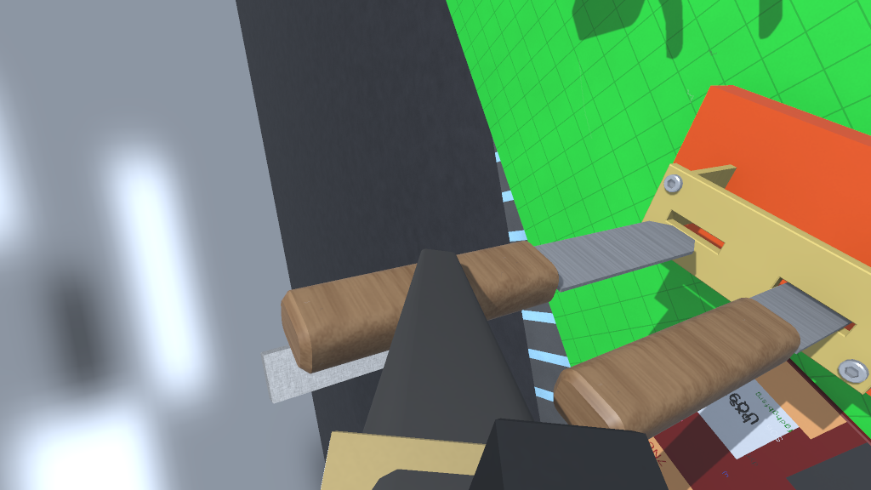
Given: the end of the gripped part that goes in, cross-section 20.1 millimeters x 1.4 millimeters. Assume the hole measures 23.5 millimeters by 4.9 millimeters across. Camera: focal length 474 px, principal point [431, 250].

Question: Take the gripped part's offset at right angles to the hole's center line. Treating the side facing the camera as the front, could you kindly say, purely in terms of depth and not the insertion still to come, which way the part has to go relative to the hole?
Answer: Toward the back

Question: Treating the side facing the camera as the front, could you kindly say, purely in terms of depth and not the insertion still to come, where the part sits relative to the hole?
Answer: In front of it
